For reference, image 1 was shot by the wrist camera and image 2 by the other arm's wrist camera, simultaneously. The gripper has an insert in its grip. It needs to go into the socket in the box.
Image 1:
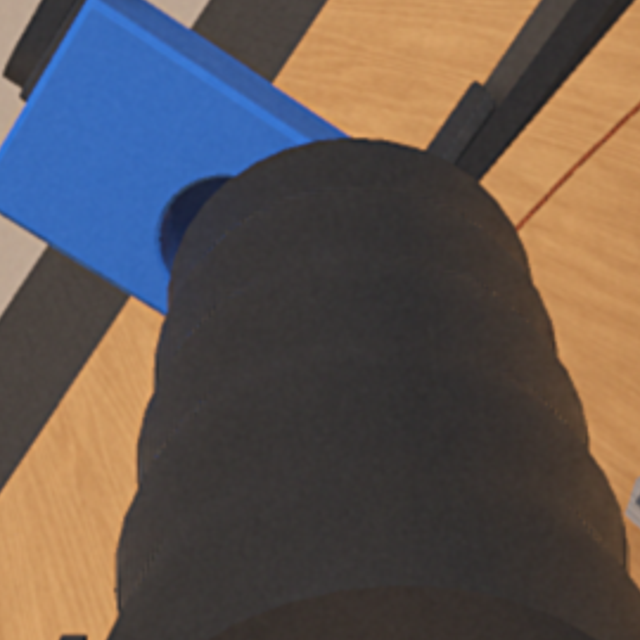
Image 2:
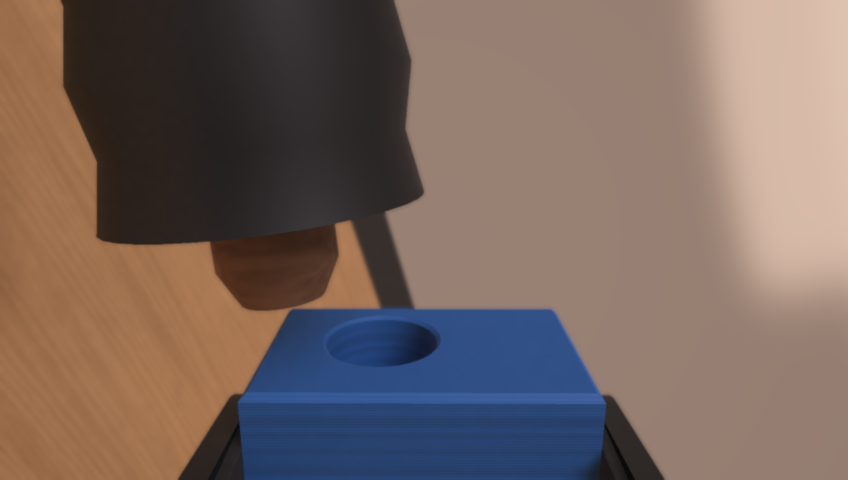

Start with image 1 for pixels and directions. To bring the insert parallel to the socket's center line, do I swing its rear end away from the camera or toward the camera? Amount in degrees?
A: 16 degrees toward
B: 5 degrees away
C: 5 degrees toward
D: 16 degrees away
C
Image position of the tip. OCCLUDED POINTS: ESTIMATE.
(347, 268)
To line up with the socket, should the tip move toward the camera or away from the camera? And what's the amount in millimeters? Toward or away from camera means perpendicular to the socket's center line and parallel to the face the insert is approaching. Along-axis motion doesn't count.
Away, 3.4 mm
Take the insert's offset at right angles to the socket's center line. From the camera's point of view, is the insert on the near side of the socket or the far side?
The near side.
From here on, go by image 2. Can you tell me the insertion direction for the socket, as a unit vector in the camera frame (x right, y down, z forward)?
[0.00, 0.96, 0.27]
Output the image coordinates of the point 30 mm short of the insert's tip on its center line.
(247, 58)
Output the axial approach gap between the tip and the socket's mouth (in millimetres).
10.1 mm
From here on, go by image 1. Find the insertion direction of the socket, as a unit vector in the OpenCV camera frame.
[0.01, -0.36, 0.93]
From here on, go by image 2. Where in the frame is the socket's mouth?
(382, 338)
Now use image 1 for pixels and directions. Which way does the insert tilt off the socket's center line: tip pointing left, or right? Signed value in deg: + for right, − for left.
-4
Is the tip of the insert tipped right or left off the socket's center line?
Left
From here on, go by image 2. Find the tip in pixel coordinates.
(283, 296)
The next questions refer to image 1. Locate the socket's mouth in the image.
(226, 244)
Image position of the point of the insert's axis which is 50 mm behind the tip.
(367, 512)
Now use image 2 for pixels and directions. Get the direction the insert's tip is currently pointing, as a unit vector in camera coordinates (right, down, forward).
[0.10, 0.97, 0.21]
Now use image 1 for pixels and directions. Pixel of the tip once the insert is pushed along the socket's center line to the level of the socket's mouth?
(349, 242)
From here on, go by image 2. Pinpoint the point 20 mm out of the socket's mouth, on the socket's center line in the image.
(379, 208)
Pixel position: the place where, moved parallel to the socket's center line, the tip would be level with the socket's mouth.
(288, 366)
